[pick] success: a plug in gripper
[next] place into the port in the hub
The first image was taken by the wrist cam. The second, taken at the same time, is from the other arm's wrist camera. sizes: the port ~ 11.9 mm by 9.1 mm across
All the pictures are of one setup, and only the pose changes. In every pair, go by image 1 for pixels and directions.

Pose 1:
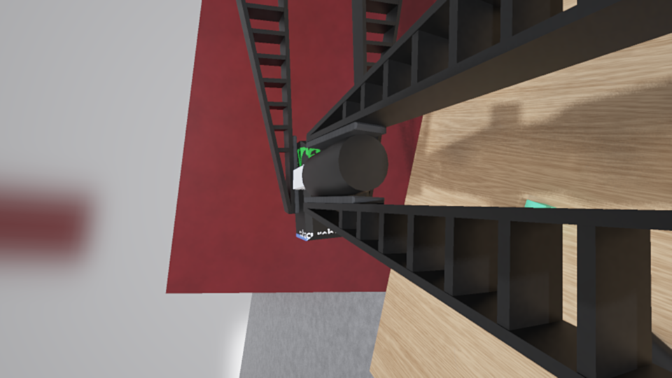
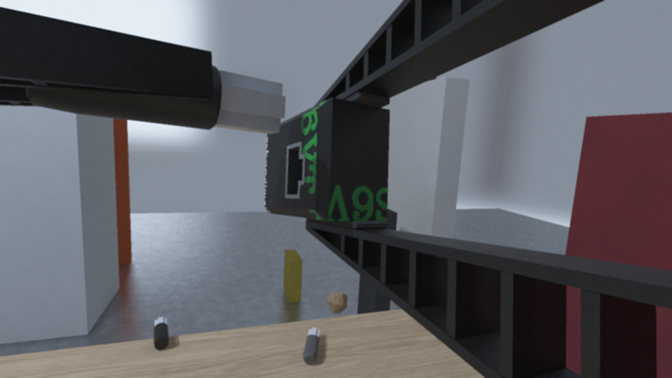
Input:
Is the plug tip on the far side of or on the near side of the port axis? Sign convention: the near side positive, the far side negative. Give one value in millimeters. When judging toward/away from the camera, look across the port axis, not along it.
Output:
15
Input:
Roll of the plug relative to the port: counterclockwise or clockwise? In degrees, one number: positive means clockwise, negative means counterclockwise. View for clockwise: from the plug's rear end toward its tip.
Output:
6
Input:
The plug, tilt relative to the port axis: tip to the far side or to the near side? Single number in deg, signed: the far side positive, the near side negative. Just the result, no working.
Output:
-1
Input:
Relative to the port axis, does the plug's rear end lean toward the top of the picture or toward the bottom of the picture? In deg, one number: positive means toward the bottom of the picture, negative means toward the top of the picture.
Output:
-2
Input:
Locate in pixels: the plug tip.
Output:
(309, 180)

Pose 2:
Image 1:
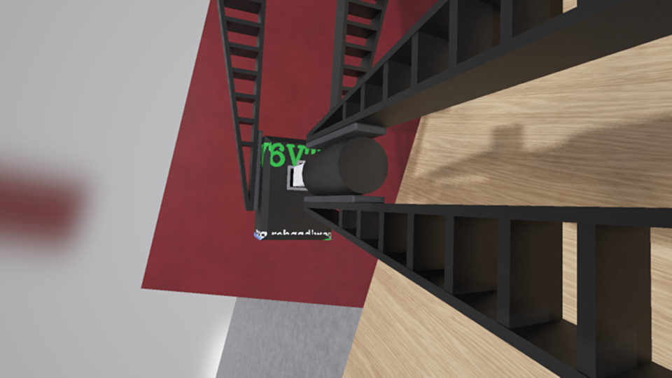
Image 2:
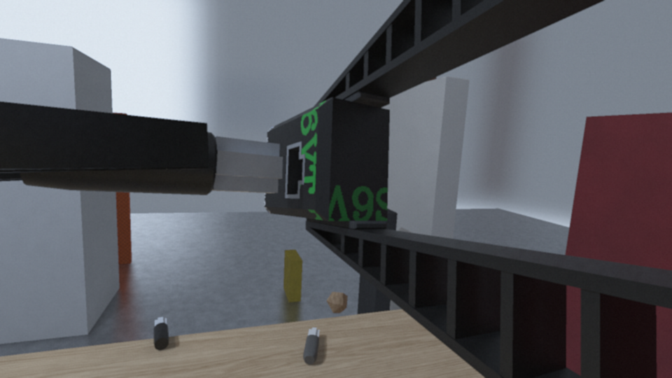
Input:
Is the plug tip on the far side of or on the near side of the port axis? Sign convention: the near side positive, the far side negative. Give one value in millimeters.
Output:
0
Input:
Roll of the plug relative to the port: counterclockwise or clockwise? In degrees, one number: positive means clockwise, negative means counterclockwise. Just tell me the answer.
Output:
0
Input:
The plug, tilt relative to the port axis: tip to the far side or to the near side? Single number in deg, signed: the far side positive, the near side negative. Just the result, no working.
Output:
0
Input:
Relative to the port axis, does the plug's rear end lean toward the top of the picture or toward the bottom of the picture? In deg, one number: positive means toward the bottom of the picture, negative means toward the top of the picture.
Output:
0
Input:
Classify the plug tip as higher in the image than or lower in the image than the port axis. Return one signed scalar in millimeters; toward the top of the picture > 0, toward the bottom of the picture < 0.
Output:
0
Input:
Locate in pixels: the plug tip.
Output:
(309, 177)

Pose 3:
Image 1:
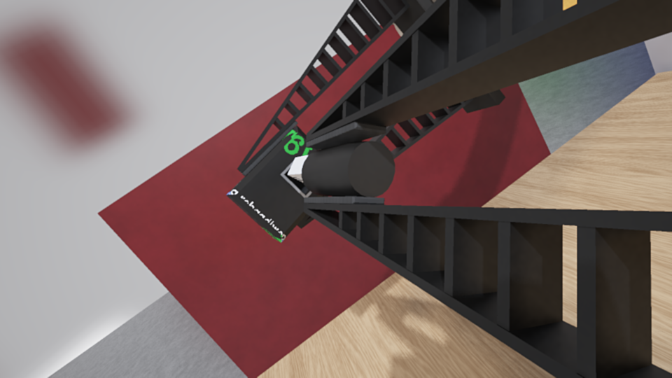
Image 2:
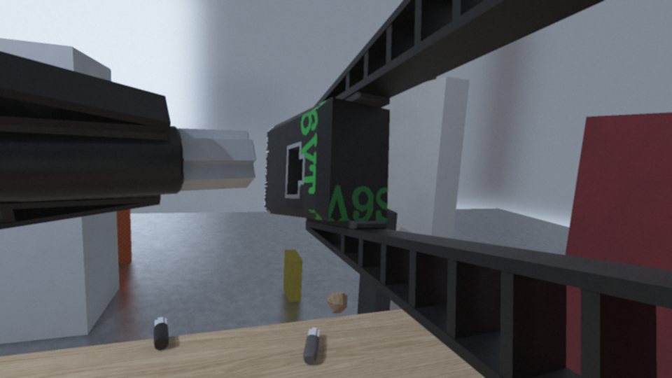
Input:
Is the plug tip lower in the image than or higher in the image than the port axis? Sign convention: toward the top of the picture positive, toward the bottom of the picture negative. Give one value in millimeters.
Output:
1
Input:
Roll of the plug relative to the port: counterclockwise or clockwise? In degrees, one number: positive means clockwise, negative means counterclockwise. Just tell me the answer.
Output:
-18
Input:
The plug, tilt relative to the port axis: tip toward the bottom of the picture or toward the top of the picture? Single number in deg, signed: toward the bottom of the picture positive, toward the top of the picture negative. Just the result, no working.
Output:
-3
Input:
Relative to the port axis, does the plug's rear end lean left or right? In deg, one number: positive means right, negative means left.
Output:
5
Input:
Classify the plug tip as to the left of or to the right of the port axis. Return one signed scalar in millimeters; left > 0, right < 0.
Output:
1
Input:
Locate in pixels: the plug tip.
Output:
(305, 173)

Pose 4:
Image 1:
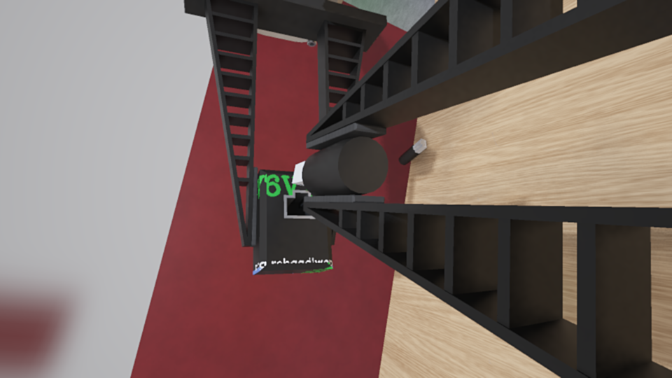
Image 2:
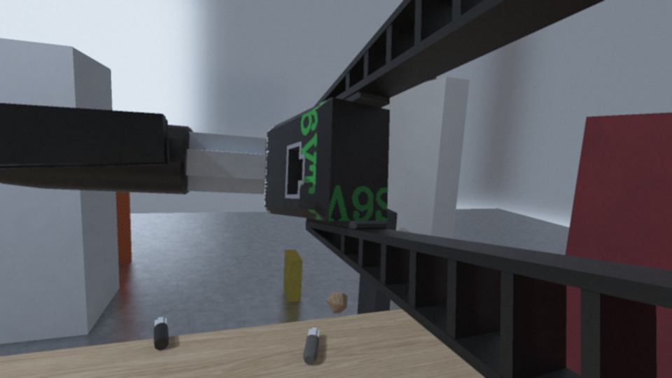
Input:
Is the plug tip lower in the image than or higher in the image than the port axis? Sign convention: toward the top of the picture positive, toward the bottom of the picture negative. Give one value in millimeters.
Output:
8
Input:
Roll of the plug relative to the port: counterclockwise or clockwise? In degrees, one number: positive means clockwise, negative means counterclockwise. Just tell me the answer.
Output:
9
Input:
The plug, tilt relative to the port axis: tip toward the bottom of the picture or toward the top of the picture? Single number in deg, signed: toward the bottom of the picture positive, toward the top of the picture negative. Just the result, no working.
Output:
-16
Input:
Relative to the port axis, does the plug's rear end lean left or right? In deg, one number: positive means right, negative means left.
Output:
1
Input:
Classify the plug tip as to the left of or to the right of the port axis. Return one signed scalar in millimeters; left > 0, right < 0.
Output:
0
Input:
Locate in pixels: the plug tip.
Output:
(309, 177)
